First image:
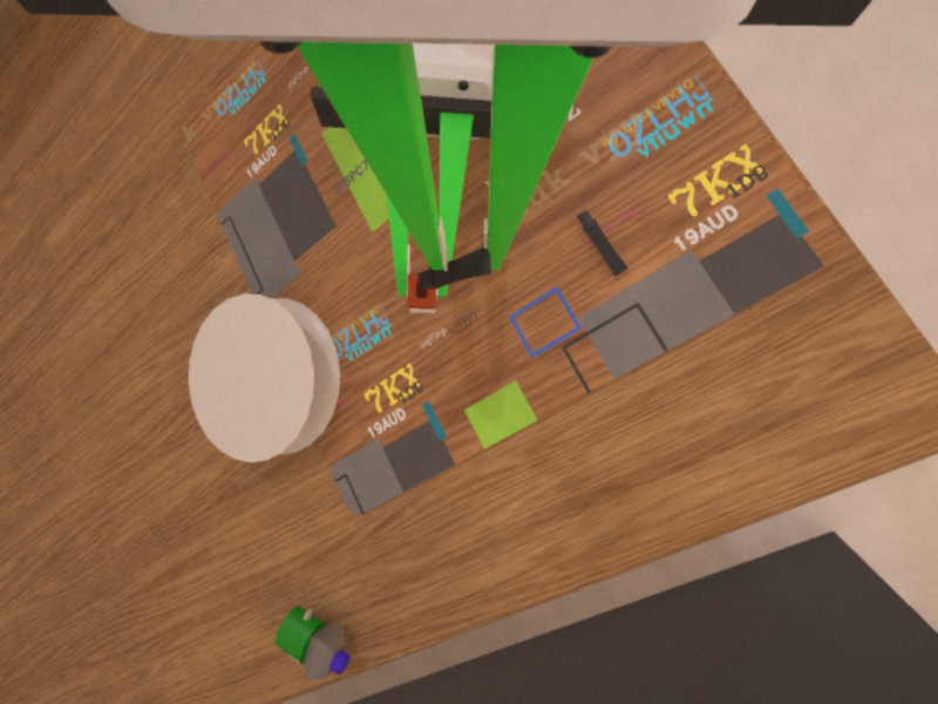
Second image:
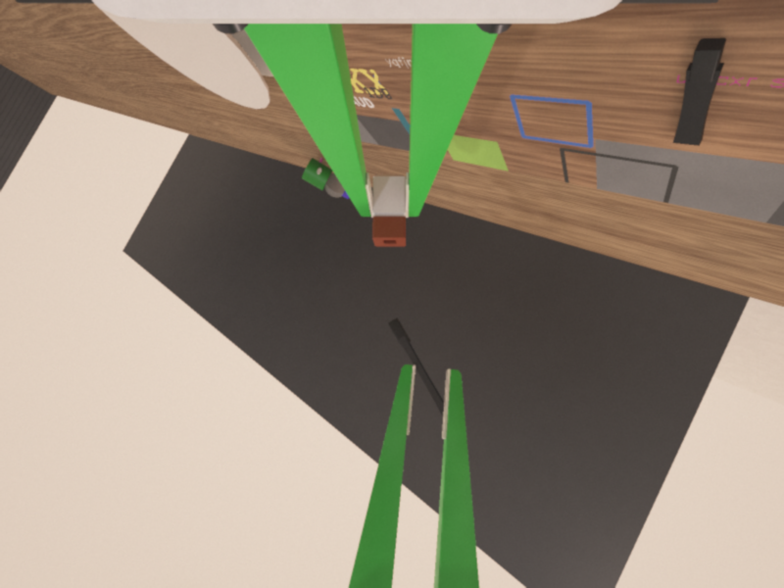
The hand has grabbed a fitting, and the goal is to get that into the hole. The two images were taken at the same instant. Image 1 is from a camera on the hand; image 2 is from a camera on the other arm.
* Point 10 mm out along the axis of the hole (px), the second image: (389, 268)
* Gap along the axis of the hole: 29.5 mm
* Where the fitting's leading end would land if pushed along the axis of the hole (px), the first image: (424, 294)
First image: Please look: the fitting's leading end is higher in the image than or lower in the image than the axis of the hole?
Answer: Lower
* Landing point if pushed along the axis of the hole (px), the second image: (392, 243)
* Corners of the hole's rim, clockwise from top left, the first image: (416, 282), (427, 282), (427, 298), (415, 297)
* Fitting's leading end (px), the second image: (392, 320)
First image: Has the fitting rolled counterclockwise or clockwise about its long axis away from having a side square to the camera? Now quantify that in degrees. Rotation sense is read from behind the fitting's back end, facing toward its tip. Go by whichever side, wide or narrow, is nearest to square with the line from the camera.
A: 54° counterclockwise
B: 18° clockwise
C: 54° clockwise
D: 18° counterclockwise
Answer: B
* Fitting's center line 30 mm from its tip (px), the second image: (433, 391)
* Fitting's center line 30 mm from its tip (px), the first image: (470, 265)
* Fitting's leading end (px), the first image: (422, 281)
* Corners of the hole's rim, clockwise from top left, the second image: (383, 240), (395, 240), (396, 244), (384, 244)
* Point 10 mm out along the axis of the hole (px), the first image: (421, 286)
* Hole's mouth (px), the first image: (421, 290)
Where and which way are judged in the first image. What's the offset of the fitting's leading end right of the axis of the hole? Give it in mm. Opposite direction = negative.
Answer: 1.1
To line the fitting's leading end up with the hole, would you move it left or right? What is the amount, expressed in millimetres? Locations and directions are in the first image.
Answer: Left, 1.1 mm
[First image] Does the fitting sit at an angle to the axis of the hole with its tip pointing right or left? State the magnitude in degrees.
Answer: Left, 30°
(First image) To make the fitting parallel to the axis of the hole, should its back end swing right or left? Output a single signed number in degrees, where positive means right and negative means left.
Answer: -30
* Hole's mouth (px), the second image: (389, 242)
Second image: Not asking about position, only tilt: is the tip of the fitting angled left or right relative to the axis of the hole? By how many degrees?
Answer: Left, 30°
